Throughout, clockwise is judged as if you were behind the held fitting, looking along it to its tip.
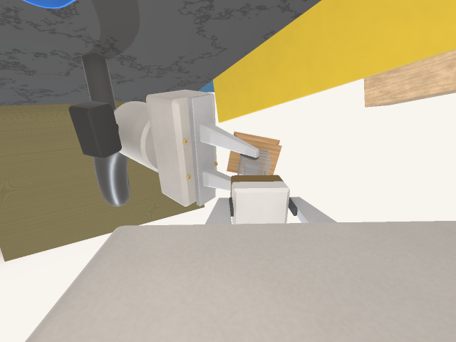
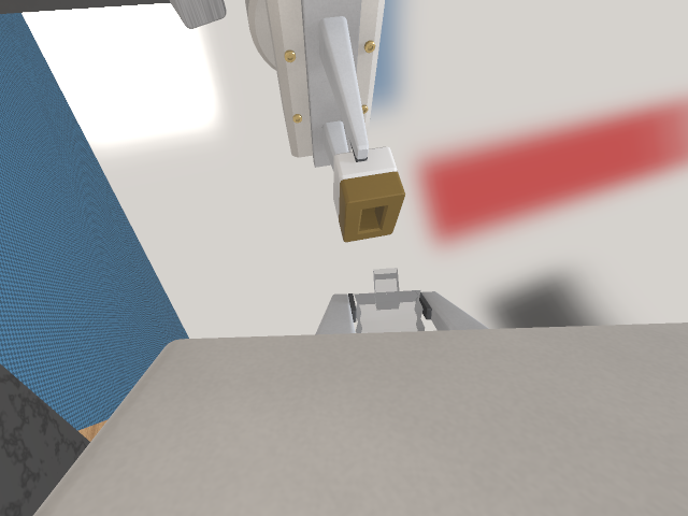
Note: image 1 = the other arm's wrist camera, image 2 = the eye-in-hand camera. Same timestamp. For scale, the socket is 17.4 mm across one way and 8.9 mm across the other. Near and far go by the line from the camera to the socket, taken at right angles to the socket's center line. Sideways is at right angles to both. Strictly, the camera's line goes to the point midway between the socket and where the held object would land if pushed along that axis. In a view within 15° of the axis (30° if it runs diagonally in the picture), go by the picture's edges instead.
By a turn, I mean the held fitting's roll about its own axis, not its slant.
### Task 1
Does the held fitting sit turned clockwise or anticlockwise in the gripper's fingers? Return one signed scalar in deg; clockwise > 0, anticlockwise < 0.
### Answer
-10
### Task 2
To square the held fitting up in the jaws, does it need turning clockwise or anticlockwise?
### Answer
Clockwise
